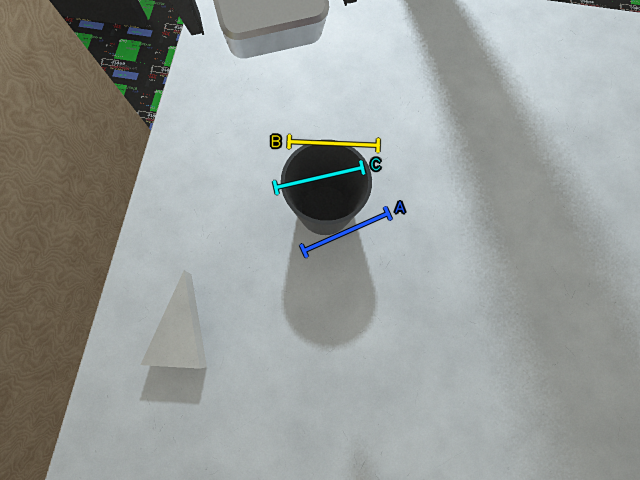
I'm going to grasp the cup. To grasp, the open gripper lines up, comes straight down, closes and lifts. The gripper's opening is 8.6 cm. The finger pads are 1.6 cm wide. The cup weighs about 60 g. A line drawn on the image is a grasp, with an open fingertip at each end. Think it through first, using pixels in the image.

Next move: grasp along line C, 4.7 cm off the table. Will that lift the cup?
Open fingertips: (275, 187) and (362, 167)
Way in: clear.
The fingers overlap it by 3.1 cm from their tips.
Width at the pads: 7.6 cm
Once gripped, the pads press on it about 5° from head-on.
Weight: about 60 g
Center of mass: (325, 197), 1.8 cm horizontally from the middle of where it's gripped
The pads can hold that.
Answer: Yes.
